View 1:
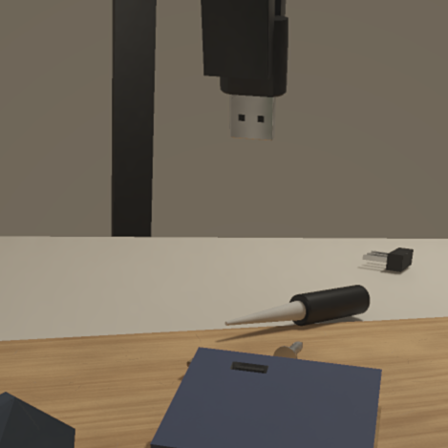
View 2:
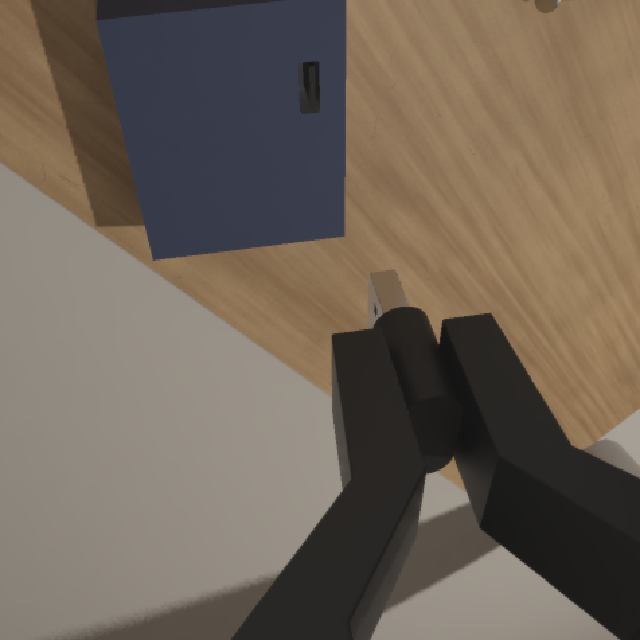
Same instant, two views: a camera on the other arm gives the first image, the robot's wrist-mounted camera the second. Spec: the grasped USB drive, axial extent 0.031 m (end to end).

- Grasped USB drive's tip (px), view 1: (252, 137)
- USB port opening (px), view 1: (249, 367)
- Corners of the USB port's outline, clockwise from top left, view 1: (232, 361), (269, 365), (266, 373), (229, 369)
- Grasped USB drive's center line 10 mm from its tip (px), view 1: (253, 100)
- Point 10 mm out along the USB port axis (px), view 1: (249, 342)
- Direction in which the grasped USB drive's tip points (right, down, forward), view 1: [-0.02, 0.83, 0.55]
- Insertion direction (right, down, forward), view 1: [-0.02, 0.83, 0.55]
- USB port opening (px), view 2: (309, 88)
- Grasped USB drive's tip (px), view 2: (380, 298)
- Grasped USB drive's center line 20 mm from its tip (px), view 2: (410, 384)
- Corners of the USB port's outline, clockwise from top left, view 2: (297, 62), (319, 60), (320, 112), (300, 114)
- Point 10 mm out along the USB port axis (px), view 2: (316, 108)
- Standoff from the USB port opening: 77.0 mm
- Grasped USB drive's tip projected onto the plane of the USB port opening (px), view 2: (309, 88)
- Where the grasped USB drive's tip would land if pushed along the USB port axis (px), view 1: (249, 367)

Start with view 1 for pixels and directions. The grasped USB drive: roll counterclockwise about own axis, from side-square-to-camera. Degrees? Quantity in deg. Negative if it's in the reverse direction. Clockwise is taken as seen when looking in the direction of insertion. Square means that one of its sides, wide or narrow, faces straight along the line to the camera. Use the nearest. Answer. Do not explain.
-11.3

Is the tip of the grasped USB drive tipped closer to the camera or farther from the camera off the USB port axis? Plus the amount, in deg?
0.0°
